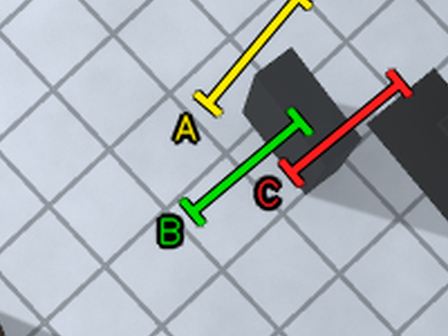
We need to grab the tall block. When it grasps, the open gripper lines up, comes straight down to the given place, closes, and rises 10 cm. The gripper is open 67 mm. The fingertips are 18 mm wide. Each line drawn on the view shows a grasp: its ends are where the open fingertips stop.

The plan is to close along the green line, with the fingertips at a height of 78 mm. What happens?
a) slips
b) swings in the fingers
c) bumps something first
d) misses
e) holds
c
